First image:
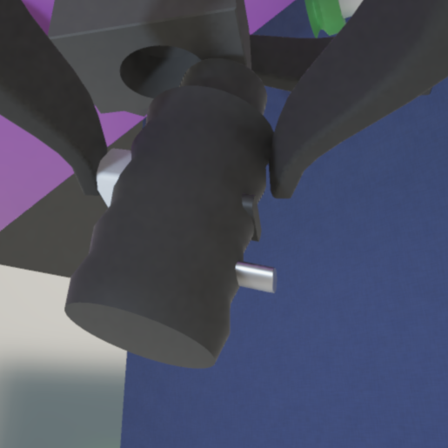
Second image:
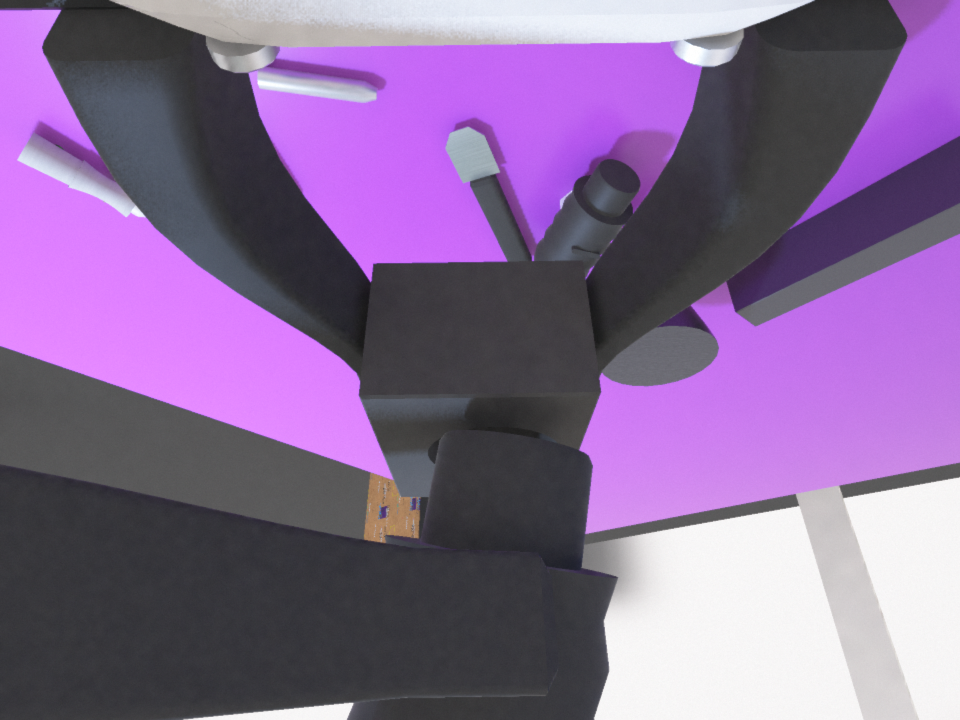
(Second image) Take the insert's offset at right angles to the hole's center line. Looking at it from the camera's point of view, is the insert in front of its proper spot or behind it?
front

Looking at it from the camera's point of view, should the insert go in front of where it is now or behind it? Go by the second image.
behind

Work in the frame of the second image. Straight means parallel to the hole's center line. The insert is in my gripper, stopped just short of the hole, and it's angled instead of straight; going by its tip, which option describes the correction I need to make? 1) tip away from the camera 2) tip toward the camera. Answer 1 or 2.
1

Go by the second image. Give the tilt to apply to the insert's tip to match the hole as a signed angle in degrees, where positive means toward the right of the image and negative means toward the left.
-11°

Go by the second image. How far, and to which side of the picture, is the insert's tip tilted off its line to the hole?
11° to the right

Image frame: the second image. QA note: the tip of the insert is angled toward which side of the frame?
Right

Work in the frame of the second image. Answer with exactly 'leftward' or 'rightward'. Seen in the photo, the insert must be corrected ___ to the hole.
leftward

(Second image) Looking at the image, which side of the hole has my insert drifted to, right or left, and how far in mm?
Right, 4.2 mm

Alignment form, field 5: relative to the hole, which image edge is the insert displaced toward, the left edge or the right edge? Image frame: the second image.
Right edge
